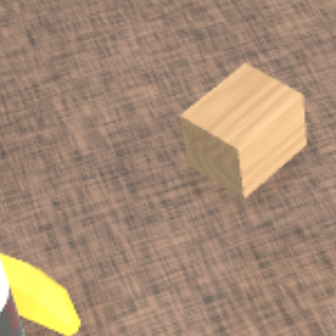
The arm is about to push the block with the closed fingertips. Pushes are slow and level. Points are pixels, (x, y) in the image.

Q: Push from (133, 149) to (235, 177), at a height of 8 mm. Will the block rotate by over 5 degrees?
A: Yes.
